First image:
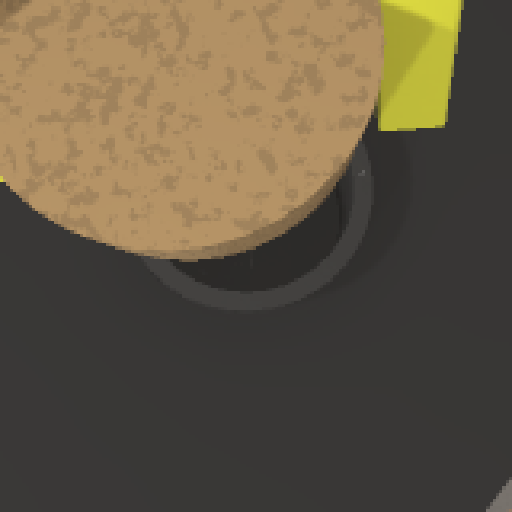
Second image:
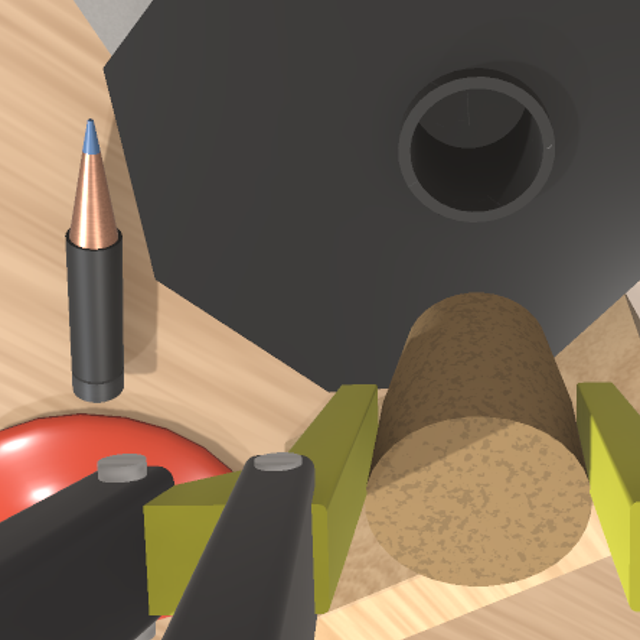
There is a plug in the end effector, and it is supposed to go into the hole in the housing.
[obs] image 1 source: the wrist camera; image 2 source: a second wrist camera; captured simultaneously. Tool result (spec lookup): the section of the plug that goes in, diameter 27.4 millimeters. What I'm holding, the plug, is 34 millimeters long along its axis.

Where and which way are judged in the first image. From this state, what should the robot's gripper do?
Swing the plug's rear end 2.7° to the right, pivoting on its leading end. Shift the plug 3.4 mm to the right and 3.8 mm toward the top of the picture. Then slide it straight in.
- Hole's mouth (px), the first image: (246, 189)
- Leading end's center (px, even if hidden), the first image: (207, 129)
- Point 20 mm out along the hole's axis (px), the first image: (246, 167)
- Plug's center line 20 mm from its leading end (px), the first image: (187, 87)
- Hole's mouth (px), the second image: (476, 152)
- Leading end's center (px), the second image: (476, 353)
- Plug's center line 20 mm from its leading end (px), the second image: (477, 435)
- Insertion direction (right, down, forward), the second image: [-0.04, -0.53, 0.85]
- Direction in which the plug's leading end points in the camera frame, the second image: [0.00, -0.53, 0.85]
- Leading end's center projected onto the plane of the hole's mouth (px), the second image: (459, 167)
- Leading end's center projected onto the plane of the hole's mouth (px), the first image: (221, 218)

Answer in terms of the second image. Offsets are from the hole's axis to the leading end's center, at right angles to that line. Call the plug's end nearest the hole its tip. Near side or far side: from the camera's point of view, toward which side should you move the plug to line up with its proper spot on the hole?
Near side

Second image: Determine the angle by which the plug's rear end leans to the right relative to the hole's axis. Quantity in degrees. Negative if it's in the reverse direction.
-2.7
